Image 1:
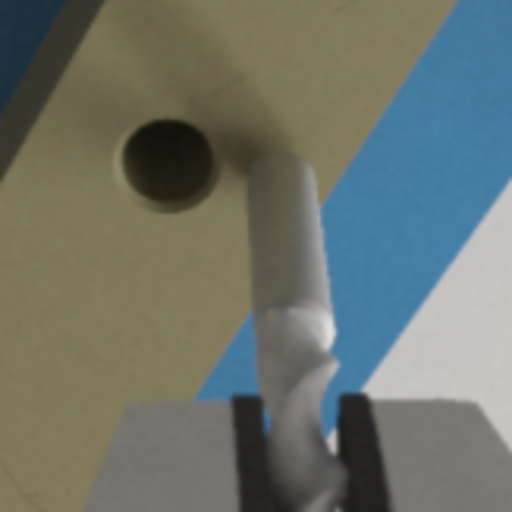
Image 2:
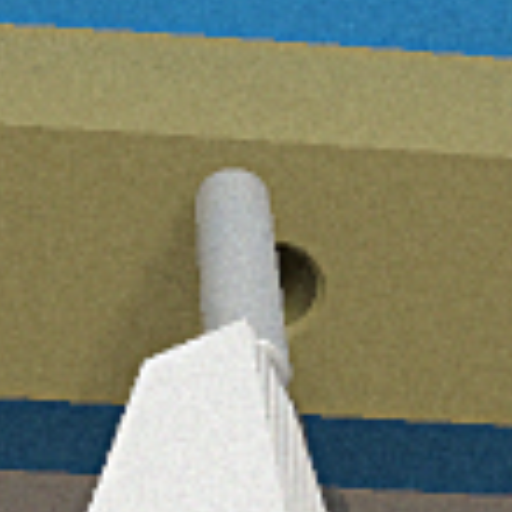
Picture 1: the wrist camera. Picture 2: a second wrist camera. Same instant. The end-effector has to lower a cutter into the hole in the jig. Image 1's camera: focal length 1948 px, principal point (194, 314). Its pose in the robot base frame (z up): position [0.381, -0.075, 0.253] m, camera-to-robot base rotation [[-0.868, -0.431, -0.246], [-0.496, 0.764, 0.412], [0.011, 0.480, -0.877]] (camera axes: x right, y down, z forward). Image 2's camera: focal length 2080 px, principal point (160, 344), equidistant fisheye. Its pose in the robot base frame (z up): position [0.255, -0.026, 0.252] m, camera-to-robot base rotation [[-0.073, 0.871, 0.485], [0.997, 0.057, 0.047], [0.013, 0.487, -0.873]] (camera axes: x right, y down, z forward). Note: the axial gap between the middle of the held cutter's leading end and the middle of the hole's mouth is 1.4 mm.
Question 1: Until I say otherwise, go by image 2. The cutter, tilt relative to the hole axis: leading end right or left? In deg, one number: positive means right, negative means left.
0.4
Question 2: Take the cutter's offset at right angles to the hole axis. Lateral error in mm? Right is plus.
-2.5 mm
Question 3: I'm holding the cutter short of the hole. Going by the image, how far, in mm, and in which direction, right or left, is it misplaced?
2.5 mm, left
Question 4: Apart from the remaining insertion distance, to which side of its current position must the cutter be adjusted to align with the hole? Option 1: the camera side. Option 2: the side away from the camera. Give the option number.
2
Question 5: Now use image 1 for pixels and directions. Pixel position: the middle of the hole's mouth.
(167, 164)
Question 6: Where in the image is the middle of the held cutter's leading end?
(280, 179)
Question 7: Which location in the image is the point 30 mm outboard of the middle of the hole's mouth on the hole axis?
(166, 314)
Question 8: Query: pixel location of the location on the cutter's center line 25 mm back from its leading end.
(290, 300)
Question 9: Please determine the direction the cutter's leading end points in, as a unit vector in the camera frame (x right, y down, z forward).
[0.00, -0.47, 0.88]
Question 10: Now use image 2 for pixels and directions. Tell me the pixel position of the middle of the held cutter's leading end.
(232, 199)
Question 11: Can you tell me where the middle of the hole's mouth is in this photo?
(270, 291)
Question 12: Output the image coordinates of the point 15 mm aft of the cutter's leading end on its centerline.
(239, 278)
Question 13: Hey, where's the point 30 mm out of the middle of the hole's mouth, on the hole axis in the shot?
(292, 465)
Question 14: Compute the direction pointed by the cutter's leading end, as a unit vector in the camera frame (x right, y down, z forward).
[-0.01, -0.50, 0.86]
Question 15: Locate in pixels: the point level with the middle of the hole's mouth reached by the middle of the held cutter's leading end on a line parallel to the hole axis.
(231, 192)
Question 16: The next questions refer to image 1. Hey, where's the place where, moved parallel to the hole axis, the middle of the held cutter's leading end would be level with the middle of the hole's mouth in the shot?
(279, 173)
